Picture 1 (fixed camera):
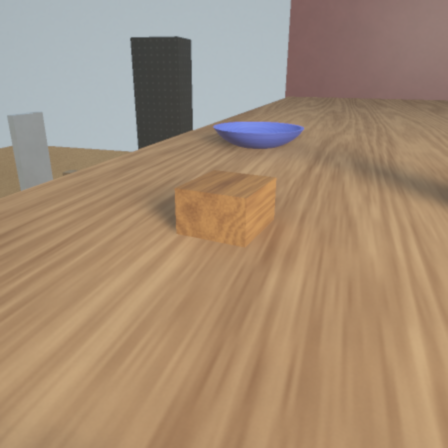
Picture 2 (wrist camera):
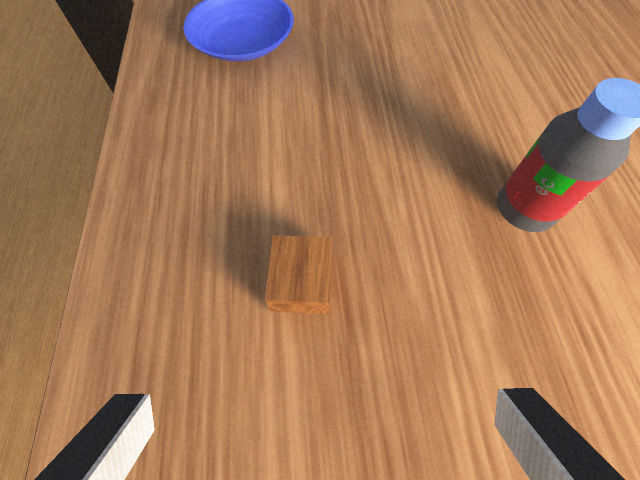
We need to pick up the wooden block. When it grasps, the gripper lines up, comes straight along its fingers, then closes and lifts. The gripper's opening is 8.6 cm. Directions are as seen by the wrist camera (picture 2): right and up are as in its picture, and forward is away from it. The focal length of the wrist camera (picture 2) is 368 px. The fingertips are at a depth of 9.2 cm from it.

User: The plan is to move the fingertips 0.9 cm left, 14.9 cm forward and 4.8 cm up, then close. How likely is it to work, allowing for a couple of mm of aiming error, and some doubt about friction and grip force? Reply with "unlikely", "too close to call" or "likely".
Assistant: too close to call

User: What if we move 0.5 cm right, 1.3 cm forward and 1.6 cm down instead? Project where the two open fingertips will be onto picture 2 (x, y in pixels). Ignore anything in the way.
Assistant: (192, 445) and (492, 440)

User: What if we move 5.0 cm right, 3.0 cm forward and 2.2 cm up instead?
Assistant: (345, 303) and (604, 299)
